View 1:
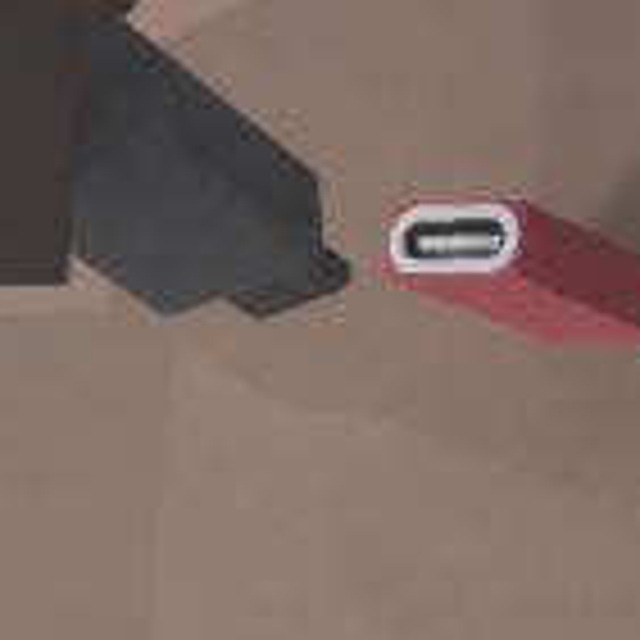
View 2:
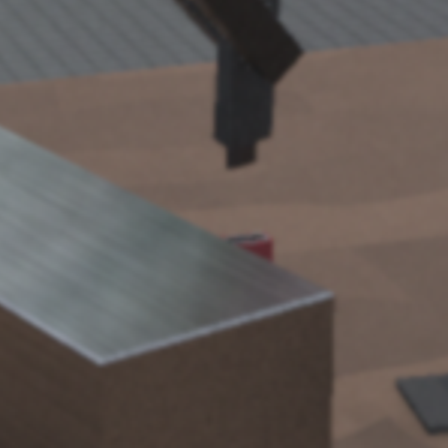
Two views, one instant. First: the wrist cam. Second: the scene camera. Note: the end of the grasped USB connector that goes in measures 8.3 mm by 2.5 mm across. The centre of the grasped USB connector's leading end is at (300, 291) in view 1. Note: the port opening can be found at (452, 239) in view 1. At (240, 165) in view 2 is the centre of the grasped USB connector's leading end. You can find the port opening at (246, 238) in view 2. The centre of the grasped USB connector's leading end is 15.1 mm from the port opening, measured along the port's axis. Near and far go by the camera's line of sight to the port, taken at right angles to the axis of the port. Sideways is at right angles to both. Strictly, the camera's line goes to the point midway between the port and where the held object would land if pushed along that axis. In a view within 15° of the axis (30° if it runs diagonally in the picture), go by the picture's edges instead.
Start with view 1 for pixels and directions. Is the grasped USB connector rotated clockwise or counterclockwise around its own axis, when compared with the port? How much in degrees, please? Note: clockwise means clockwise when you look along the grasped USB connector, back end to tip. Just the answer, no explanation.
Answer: Counterclockwise, 19 degrees
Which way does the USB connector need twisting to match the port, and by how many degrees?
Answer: Clockwise, 19°
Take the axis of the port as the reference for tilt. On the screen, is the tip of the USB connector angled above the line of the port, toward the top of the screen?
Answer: No
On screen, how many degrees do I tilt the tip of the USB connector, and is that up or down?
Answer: 10°, up
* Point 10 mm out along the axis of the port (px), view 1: (371, 204)
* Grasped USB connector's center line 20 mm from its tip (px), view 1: (118, 157)
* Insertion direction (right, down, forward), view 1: [0.66, 0.14, 0.74]
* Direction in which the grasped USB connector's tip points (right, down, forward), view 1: [0.62, 0.32, 0.72]
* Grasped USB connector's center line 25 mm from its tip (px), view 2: (246, 67)
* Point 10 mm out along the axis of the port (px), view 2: (246, 197)
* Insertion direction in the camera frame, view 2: [0.03, 0.94, 0.33]
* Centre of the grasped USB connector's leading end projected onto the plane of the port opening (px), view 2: (240, 227)
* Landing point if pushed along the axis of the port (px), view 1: (427, 339)
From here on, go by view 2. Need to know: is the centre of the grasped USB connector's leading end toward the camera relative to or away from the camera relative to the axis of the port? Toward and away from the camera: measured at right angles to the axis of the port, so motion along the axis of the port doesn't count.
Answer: Away
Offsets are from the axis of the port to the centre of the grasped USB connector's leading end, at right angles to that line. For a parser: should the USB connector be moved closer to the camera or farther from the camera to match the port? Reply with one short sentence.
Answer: It should be moved closer to the camera.
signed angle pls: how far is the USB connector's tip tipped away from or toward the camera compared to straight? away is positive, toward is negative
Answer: +10°
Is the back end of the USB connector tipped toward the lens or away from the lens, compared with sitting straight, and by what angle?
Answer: Toward the lens, 10°
